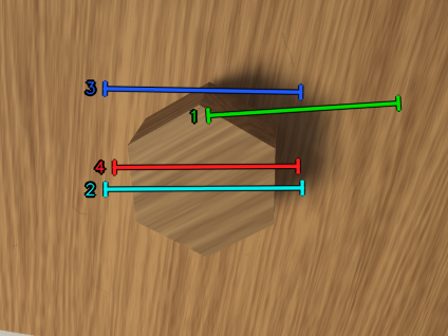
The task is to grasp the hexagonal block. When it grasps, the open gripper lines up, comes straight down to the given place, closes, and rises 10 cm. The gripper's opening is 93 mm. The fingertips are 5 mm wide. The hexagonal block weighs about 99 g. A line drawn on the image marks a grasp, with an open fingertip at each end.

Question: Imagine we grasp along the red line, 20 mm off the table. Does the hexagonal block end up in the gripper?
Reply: Yes.
